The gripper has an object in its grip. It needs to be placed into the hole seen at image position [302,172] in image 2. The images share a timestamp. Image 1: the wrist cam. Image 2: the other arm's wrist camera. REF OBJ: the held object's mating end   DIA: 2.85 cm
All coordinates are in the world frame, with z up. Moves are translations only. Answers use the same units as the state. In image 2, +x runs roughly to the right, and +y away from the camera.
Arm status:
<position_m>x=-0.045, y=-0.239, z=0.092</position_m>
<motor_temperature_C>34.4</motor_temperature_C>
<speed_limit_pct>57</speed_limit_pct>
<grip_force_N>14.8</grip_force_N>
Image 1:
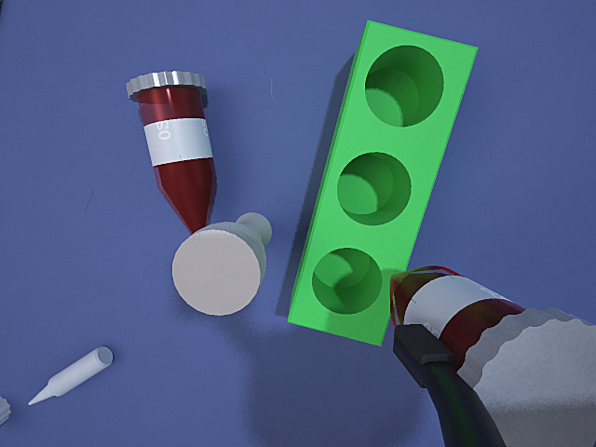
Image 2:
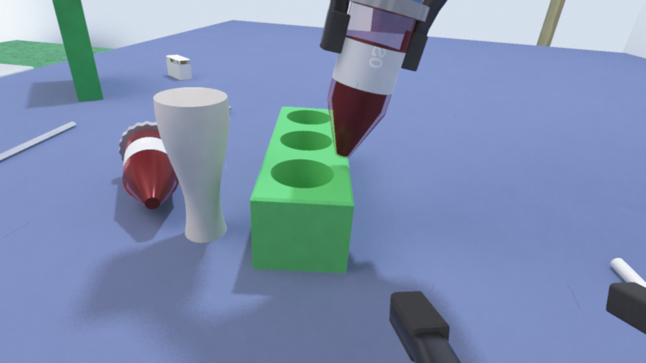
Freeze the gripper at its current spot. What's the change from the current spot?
x=0.000, y=0.000, z=0.000
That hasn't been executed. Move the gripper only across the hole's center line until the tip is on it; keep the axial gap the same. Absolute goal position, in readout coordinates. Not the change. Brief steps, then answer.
Now at x=-0.045, y=-0.239, z=0.092
Move by x=-0.020, y=-0.007, z=0.000
x: -0.045 - 0.020 = -0.065
y: -0.239 - 0.007 = -0.246
z: 0.092 + 0.000 = 0.092
Answer: x=-0.065, y=-0.246, z=0.092
